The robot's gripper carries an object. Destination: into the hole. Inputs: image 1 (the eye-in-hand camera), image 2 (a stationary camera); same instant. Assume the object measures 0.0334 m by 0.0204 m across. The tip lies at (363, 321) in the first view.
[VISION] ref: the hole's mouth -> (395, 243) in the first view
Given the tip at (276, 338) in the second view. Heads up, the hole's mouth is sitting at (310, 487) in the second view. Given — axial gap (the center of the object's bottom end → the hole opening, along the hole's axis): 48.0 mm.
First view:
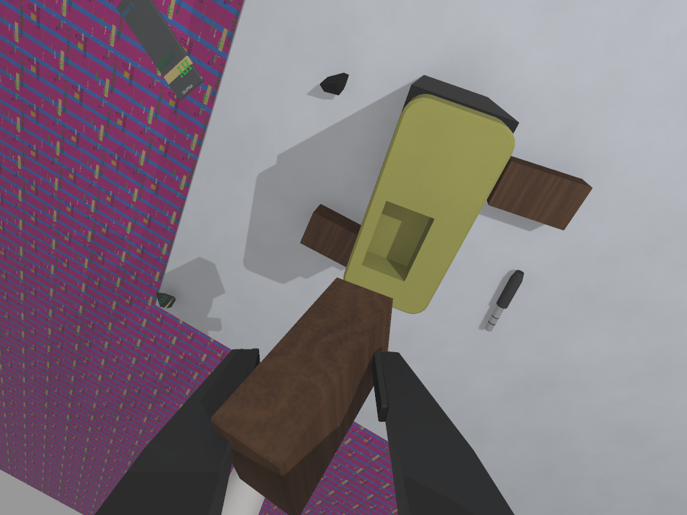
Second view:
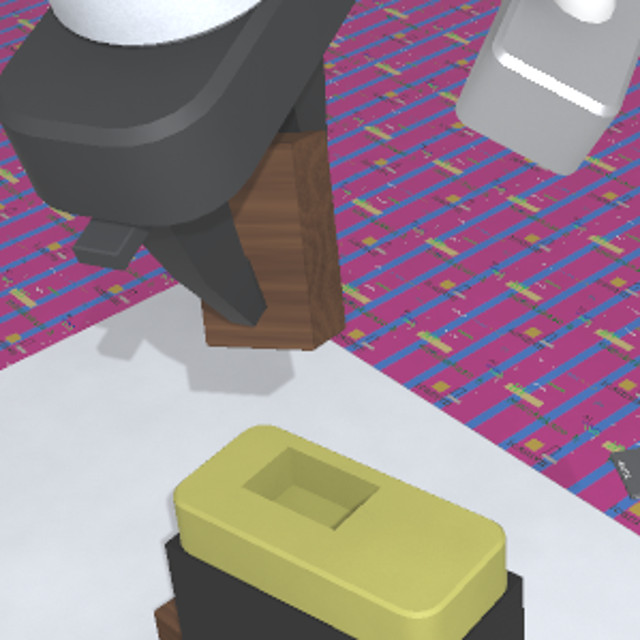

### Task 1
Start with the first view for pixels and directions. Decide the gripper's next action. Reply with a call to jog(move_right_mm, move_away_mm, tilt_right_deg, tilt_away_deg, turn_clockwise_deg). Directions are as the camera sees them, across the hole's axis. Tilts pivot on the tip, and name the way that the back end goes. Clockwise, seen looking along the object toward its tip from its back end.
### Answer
jog(3.9, -8.6, 15, -11, 14)
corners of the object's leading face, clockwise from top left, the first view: (338, 278), (392, 298), (386, 360), (340, 340)
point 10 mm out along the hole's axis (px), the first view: (393, 253)
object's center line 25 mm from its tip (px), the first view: (325, 375)
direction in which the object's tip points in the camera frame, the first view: [0.50, -0.54, 0.67]
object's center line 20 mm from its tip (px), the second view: (268, 268)
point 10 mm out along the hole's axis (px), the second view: (307, 460)
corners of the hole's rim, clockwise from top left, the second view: (240, 486), (288, 446), (381, 487), (334, 530)
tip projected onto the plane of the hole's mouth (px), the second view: (293, 470)
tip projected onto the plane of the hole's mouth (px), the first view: (383, 257)
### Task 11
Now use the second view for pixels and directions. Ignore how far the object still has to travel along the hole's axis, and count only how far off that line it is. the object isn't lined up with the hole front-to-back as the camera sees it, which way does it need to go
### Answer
forward, toward the camera
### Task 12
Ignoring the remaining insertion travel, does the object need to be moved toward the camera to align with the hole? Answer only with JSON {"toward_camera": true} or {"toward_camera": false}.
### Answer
{"toward_camera": true}
